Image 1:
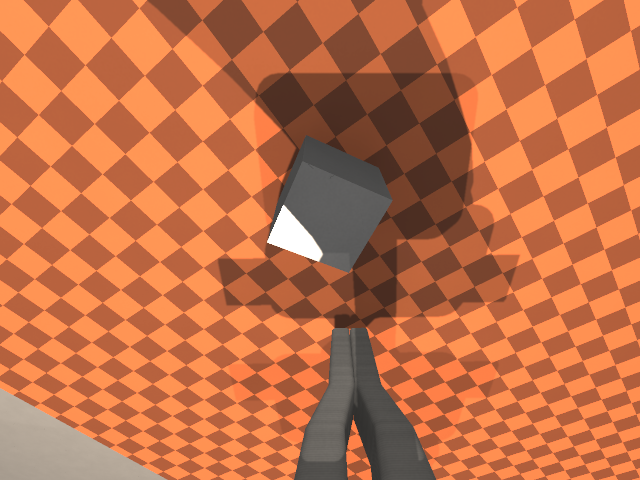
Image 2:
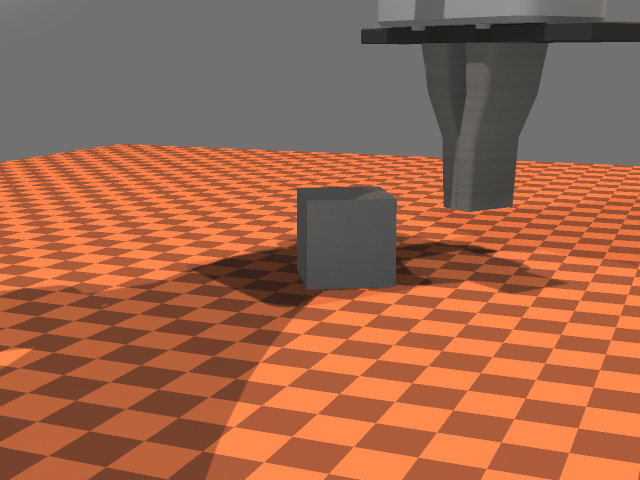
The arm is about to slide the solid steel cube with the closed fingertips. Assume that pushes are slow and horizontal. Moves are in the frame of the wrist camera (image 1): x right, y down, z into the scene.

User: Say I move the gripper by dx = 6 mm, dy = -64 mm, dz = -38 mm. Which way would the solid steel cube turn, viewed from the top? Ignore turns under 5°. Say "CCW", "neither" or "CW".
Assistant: CCW

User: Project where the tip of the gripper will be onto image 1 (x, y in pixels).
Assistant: (379, 179)

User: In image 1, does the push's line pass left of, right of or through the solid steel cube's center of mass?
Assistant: Right of it
